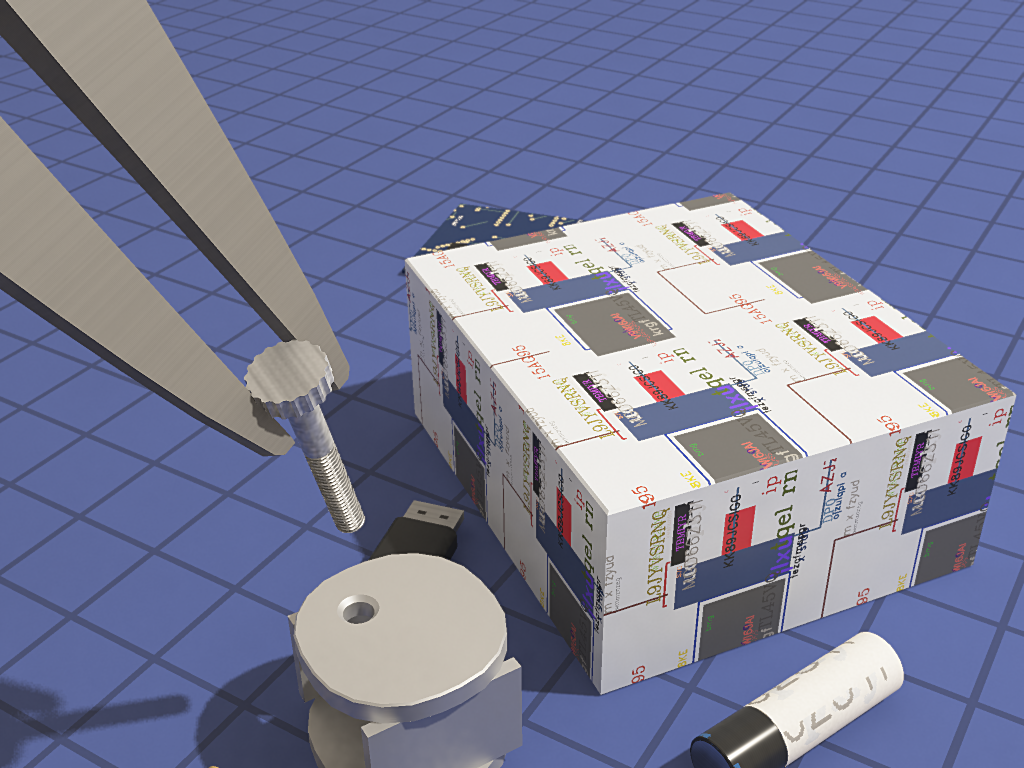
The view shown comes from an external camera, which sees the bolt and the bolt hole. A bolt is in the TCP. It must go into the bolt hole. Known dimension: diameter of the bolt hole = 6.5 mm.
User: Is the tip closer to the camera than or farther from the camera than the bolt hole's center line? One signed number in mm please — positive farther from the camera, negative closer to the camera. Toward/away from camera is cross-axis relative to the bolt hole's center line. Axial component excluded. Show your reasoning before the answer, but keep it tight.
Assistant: Tip at (350, 521), bolt hole at (358, 609)
Gap along the axis ≈ 22.5 mm
Pushed straight in, it lands at (359, 606)
Its miss has a component of 2.0 px farther from the camera
Scale that way ≈ 3.38 px/mm
Offset = 2.0 / 3.38 = 0.6 mm
Final answer: 0.6
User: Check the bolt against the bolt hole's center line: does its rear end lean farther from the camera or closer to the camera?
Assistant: closer
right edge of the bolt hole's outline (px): (374, 606)
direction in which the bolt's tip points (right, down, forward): [0.14, 0.65, 0.74]
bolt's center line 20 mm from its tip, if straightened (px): (341, 437)
